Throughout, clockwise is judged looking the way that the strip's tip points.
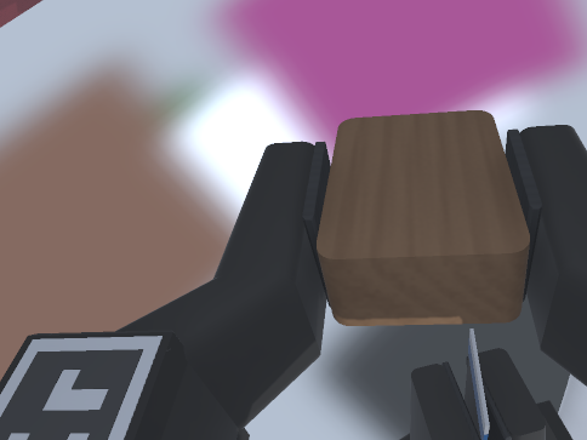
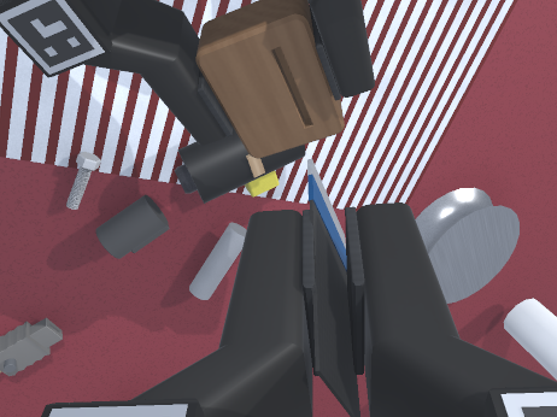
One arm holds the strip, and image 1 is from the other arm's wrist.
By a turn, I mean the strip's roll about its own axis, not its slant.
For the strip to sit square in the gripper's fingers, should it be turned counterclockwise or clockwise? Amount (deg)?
clockwise, 14 degrees
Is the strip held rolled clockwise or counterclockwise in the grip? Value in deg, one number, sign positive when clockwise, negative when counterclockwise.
-14
